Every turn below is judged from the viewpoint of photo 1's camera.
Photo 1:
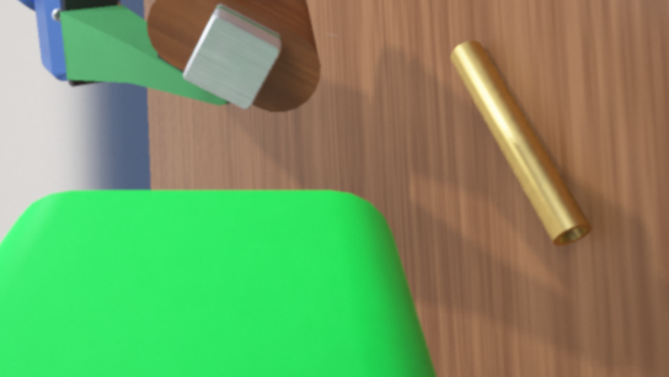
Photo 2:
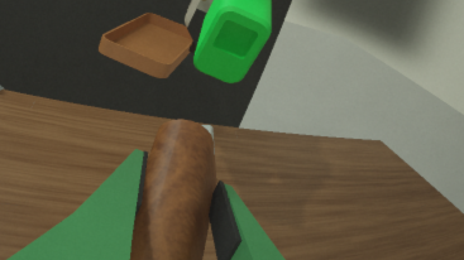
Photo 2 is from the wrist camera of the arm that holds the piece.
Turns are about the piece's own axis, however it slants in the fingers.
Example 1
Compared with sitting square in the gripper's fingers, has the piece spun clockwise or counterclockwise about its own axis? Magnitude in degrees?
28° clockwise
